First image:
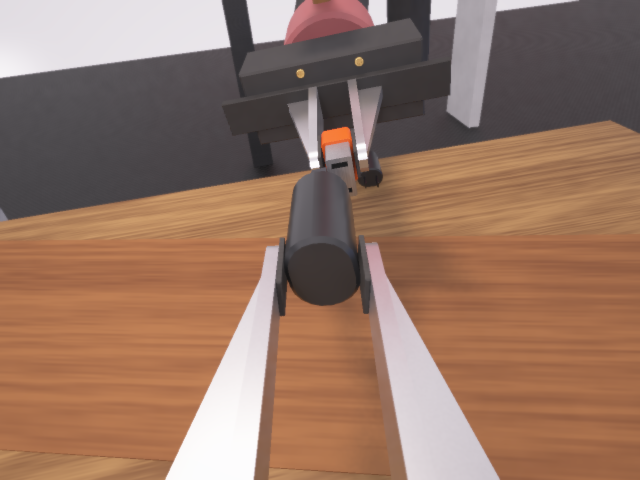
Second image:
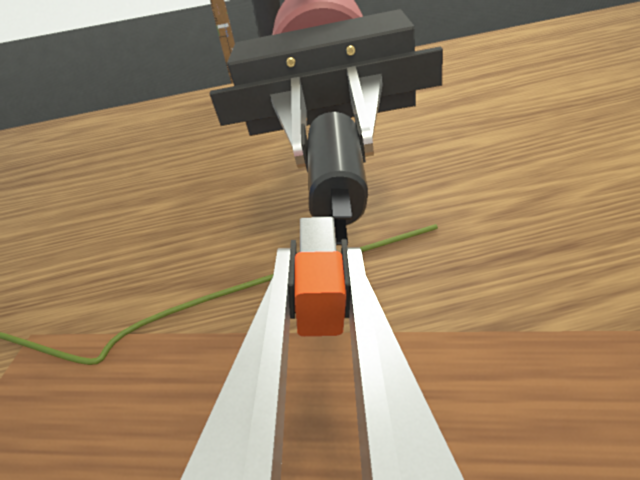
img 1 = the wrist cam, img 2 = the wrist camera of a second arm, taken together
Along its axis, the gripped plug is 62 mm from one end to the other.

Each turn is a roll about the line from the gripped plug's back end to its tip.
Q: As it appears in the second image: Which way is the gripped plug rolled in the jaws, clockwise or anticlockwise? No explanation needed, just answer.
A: clockwise
